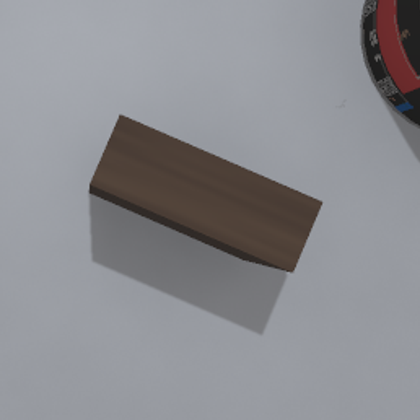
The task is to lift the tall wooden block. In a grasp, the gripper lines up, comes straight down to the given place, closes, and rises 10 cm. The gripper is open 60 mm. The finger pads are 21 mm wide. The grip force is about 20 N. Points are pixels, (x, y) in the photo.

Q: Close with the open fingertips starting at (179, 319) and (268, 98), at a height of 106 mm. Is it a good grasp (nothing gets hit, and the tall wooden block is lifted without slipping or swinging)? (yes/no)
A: no
